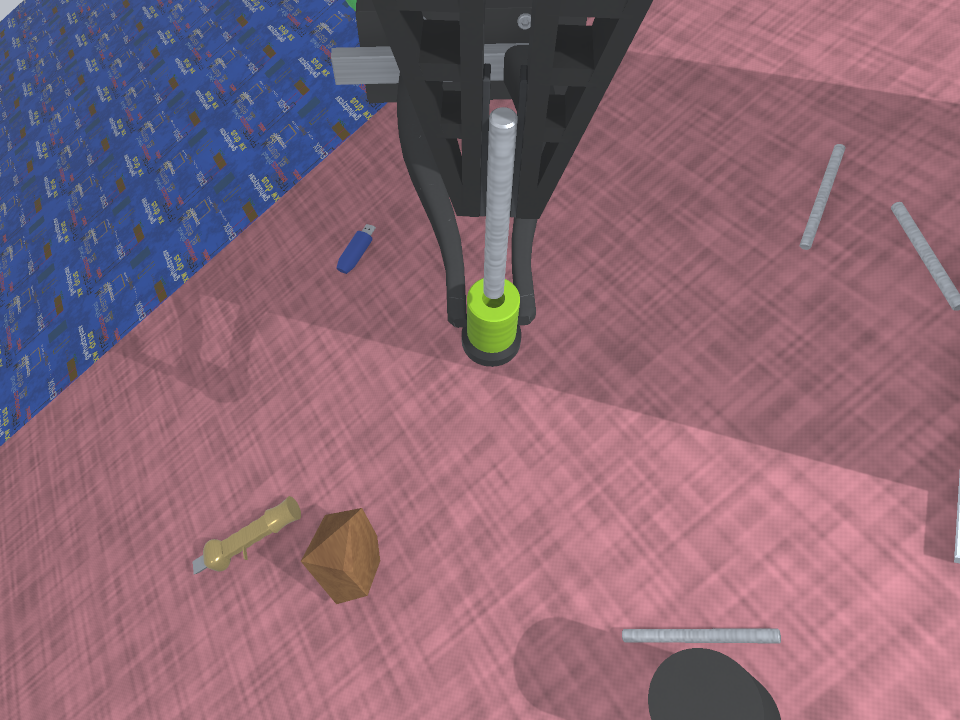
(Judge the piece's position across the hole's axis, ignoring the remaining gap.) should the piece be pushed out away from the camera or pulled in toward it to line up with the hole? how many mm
pushed out away from the camera, 4.5 mm
